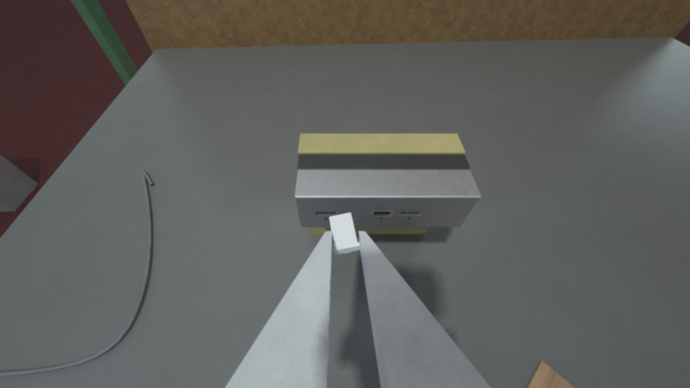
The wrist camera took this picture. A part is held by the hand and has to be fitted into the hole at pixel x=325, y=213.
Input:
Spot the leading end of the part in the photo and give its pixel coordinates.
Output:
(340,216)
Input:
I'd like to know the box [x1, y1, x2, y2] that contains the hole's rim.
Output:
[315, 211, 335, 215]
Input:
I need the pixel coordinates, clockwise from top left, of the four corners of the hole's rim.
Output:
(315,211), (335,211), (335,215), (316,215)
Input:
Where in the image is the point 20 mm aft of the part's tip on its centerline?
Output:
(346,246)
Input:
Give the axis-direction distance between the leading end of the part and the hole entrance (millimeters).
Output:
19 mm
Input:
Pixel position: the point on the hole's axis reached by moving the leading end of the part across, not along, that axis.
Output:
(325,237)
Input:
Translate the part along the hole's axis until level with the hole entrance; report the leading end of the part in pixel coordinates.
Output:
(340,192)
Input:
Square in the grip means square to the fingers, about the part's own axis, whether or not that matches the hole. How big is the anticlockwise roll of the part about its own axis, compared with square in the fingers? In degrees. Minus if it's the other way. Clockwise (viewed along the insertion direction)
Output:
+7.7
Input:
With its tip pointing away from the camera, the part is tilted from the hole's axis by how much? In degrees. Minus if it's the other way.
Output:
-0.2
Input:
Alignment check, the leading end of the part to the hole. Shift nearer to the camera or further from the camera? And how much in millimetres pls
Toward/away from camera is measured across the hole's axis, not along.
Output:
Further, 24 mm
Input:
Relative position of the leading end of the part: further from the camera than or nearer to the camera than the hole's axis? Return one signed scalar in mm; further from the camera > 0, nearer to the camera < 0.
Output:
-24
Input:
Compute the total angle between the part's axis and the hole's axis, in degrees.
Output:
8.8°
